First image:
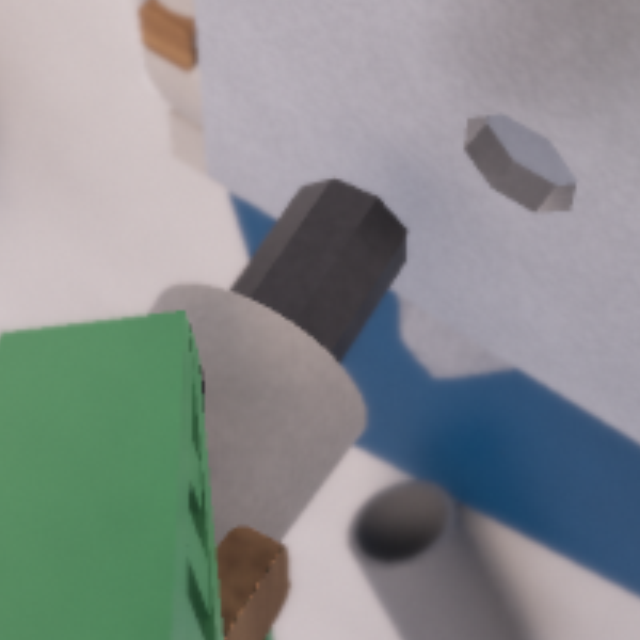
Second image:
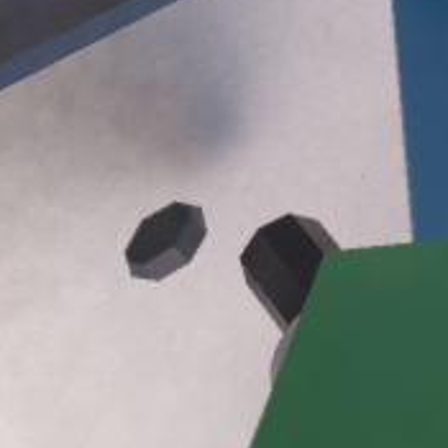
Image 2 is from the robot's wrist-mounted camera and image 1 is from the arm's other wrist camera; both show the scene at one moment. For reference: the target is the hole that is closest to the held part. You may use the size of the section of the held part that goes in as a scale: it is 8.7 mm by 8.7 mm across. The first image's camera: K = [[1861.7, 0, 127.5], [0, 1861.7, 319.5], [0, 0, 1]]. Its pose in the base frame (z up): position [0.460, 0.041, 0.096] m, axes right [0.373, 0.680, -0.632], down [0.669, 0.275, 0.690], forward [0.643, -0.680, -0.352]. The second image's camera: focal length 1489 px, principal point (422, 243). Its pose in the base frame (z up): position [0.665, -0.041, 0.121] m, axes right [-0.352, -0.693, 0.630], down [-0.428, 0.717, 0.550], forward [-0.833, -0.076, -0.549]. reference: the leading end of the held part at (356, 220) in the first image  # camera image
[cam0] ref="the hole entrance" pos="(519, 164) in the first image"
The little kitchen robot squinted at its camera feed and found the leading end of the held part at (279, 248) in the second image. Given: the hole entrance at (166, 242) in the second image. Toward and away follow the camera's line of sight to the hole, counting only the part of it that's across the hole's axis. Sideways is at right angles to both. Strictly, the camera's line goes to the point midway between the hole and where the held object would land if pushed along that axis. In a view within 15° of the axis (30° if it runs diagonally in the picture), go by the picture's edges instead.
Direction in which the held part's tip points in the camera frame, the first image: [0.53, -0.74, 0.40]
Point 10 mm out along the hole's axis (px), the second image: (222, 298)
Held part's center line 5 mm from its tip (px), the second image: (304, 280)
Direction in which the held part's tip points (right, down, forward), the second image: [-0.53, -0.61, 0.59]
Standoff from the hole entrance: 9.8 mm
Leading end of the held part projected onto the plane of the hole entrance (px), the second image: (223, 195)
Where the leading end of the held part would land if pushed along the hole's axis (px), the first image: (434, 131)
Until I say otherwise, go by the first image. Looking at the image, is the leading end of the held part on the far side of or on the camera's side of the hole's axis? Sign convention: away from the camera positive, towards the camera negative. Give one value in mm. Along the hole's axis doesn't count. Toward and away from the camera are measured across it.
4.0
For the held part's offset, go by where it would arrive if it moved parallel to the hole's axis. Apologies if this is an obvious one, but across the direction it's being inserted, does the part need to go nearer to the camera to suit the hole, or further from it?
nearer
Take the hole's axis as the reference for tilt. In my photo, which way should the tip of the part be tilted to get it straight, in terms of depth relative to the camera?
Toward the camera
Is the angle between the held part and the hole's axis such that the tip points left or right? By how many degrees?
Left, 7°
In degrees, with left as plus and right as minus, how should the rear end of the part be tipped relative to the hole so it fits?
+7°
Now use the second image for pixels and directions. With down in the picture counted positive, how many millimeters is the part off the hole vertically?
-7.4 mm
